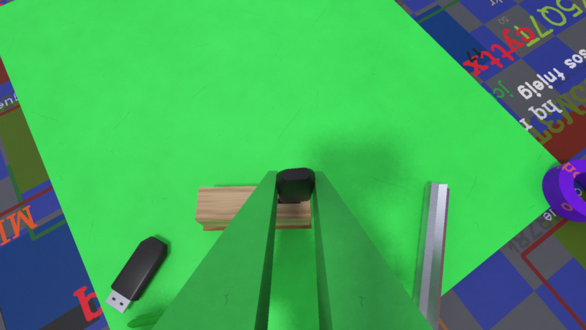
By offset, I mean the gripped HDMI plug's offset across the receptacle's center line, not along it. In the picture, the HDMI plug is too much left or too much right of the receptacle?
Too much right
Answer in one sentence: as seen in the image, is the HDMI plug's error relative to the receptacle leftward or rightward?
Its error is rightward.
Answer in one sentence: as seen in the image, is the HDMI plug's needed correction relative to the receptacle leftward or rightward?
Its needed correction is leftward.
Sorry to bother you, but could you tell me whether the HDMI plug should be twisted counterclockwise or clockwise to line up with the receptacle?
Clockwise
